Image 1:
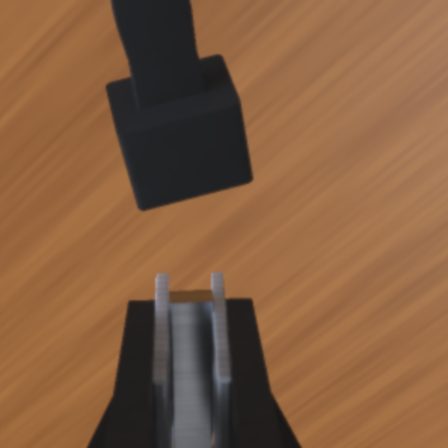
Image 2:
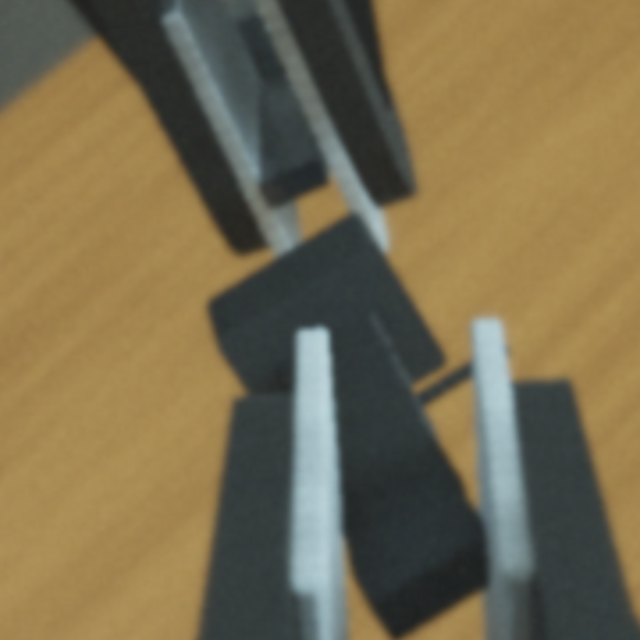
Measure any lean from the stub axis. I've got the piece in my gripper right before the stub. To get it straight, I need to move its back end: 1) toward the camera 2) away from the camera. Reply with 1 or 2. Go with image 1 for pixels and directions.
2

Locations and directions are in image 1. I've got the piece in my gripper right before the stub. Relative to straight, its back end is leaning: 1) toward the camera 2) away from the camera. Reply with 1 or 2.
1

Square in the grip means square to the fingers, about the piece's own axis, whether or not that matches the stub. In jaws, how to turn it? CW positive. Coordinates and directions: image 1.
+27°

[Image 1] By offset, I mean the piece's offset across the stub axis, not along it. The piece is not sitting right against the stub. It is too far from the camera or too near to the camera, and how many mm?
Too far from the camera, by 4.3 mm.

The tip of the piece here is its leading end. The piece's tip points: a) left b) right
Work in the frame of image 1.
b

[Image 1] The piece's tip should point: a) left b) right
a

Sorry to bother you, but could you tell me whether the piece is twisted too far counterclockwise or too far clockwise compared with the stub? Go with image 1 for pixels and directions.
Counterclockwise
